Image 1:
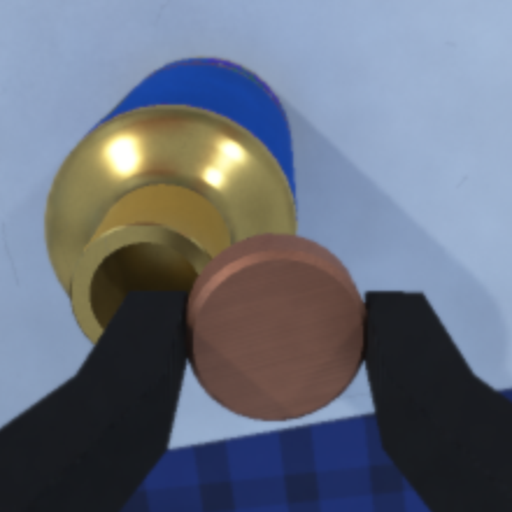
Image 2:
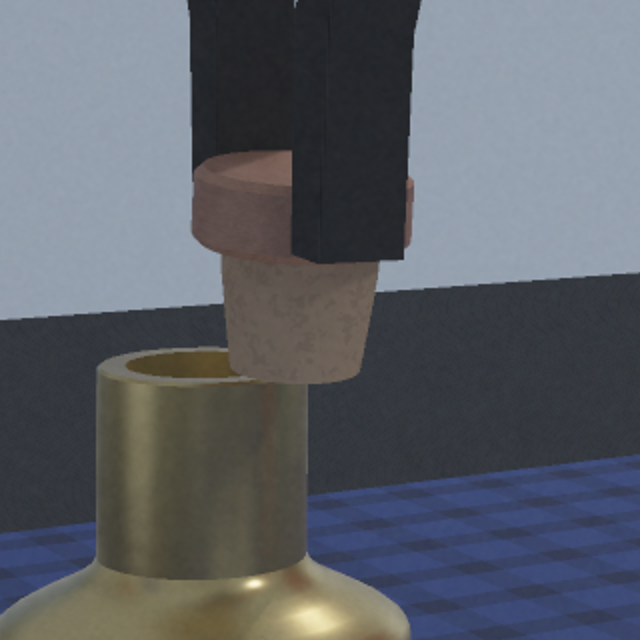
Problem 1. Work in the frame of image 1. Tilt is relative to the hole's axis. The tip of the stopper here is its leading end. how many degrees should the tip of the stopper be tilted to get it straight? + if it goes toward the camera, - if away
+2°
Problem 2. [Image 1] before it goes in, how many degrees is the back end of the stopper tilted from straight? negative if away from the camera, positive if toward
+2°
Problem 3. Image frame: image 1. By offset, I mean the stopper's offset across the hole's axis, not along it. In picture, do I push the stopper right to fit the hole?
No
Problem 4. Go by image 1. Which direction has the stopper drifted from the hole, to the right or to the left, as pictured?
It has drifted to the right.
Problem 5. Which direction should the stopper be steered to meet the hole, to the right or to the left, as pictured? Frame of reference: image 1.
It should be steered to the left.
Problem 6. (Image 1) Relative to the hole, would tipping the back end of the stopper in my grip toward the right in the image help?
No
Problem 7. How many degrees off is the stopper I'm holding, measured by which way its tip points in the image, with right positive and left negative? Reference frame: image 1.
-5°
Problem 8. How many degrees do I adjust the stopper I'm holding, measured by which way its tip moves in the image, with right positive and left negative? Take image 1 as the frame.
5°
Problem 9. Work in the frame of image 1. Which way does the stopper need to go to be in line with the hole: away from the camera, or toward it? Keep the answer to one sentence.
It needs to go away from the camera.
